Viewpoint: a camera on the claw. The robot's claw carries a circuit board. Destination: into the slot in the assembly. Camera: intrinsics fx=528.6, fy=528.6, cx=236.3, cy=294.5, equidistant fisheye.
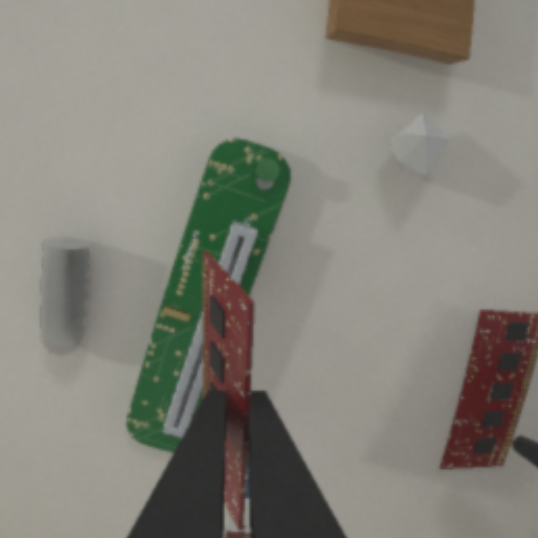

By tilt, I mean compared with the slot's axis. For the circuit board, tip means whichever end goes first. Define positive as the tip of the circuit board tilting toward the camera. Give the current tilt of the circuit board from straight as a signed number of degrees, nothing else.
6

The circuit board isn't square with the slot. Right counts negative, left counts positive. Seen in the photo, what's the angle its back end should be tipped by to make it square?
20°

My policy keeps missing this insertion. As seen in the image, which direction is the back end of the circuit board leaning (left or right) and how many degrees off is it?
Right, 20 degrees

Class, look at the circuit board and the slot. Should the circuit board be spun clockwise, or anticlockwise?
clockwise

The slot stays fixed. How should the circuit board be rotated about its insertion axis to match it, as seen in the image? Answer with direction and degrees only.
clockwise 19 degrees
